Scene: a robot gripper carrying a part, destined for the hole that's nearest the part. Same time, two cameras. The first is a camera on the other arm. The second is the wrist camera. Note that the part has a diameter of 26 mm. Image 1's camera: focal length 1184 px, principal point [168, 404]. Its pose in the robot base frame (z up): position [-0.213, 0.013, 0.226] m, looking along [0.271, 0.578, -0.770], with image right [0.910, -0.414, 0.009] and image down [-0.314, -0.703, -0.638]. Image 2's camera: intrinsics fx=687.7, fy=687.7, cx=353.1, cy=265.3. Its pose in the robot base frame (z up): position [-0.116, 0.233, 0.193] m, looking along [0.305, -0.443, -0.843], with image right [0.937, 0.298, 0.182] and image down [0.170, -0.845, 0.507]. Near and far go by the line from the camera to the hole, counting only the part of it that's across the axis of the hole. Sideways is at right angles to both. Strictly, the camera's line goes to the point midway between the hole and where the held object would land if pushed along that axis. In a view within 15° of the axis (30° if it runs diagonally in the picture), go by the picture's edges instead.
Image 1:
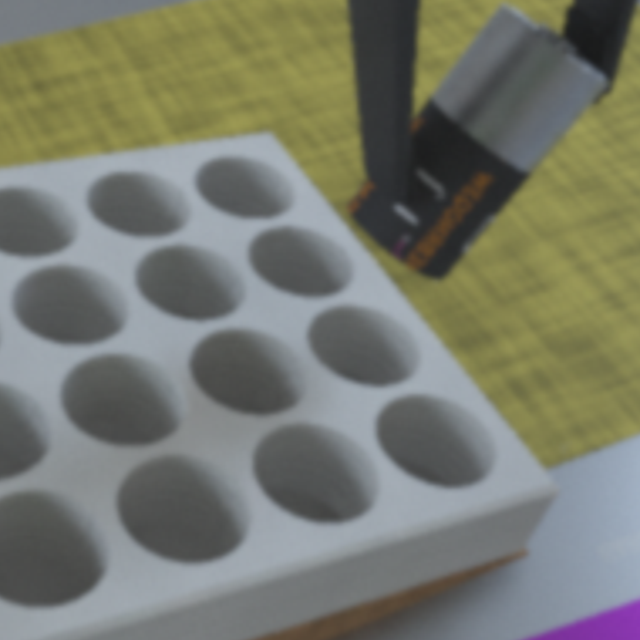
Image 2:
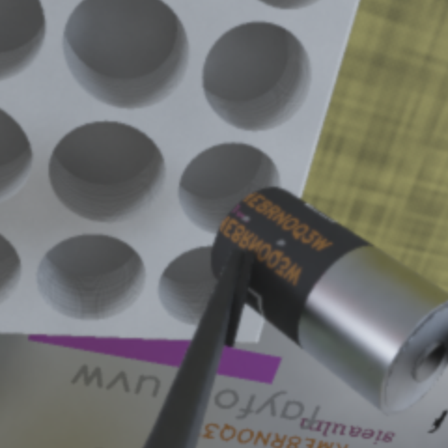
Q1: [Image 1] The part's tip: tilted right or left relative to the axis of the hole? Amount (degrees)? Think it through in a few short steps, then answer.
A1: Tip at [395, 242]
50 mm back along its center line: [556, 41]
If it were straight, that would be at [475, 29]
The difference has a component of 82.4 px right
At about 5.38 px/mm, that's 82.4 / 5.38 = 15.3 mm
Its rear end leans asin(15.3 / 50) = 18° that way, so its tip points left
Answer: 18° left
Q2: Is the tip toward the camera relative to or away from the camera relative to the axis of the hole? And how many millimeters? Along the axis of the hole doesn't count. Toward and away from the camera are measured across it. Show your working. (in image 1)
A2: Image 1: tip at [395, 242], hole at [363, 344]
Image 2: tip at [256, 238], hole at [230, 190]
Let g be the gap along the axis, d the offset away from image 1's camera, and s the offset to the right in image 1
s ≈ -1.5 mm
In image 1 it looks 22.6 mm out along the axis: 0.76 g + 0.65 d = 22.6
In image 2 it looks 1.0 mm across the axis (right is positive): 0.98 d + 0.2 s = 1.0
Solving: g = 28.6 mm, d = 1.3 mm
Answer: 1.3 mm away
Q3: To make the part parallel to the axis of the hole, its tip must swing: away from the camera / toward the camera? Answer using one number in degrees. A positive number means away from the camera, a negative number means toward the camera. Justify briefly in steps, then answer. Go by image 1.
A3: If it were straight, the part would be seen about 55° from end-on
It's seen about 77° from end-on
Its rear end leans 77 - 55 = 22° away from the camera, so its tip points toward the camera
Answer: 22
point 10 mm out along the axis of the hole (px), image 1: [376, 312]
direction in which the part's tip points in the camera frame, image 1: [-0.54, 0.72, 0.43]
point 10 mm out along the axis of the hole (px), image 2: [238, 208]
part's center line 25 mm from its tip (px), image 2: [333, 293]
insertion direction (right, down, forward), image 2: [-0.33, -0.53, 0.78]
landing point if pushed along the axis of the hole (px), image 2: [231, 183]
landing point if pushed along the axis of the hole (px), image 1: [358, 338]
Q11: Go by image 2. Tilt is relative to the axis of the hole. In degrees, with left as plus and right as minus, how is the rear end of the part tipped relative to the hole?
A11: -24°
